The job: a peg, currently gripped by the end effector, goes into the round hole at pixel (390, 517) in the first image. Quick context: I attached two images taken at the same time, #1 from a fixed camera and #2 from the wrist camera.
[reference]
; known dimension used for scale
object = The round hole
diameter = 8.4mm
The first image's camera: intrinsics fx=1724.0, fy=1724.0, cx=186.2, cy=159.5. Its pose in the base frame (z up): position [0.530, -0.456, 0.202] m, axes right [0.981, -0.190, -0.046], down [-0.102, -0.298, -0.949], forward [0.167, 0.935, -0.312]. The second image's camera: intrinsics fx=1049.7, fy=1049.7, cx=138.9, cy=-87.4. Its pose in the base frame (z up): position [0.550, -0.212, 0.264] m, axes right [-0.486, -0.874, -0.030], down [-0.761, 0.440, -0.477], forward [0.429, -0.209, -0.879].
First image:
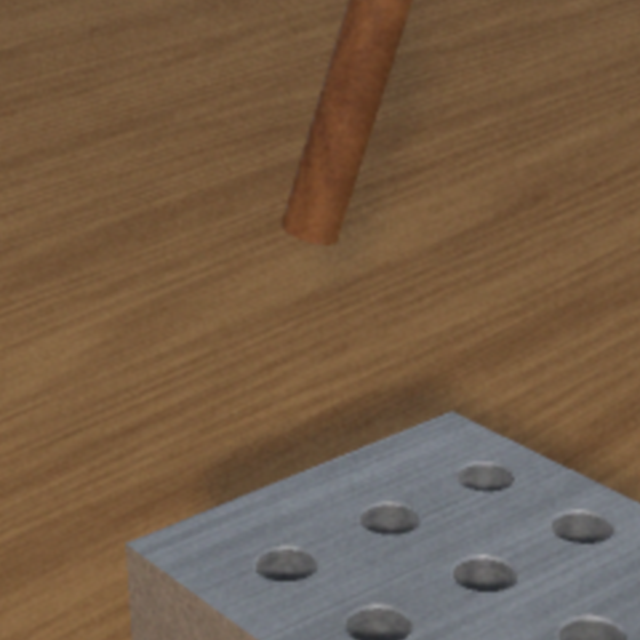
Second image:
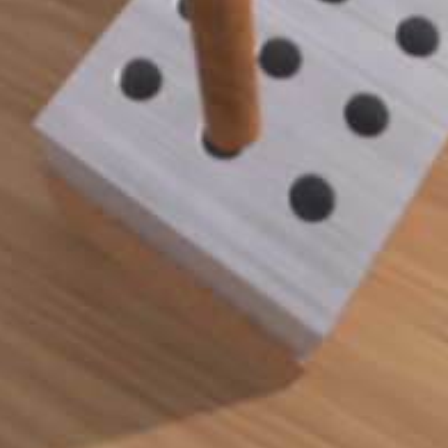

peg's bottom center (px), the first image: [309, 232]
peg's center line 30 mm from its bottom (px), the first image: [372, 25]
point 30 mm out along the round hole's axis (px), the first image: [388, 324]
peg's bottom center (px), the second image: [233, 126]
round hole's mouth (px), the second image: [223, 136]
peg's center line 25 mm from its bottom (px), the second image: [220, 14]
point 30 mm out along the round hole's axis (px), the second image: [230, 81]
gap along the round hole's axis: 42 mm
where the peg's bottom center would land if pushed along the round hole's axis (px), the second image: [221, 197]
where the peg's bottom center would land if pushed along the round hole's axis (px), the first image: [315, 506]

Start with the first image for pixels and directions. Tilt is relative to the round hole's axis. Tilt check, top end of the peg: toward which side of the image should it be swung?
Left

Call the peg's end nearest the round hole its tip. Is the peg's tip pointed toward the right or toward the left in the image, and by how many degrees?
Toward the left, 17°

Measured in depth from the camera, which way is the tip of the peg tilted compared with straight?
Toward the camera

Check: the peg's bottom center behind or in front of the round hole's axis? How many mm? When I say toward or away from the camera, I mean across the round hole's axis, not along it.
behind, 3 mm

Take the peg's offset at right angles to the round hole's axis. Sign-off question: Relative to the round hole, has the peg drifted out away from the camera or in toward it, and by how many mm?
Out away from the camera, 3 mm

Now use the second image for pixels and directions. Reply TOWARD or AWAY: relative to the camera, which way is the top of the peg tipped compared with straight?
AWAY

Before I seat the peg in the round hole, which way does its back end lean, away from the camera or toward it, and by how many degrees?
Away from the camera, by 15 degrees.
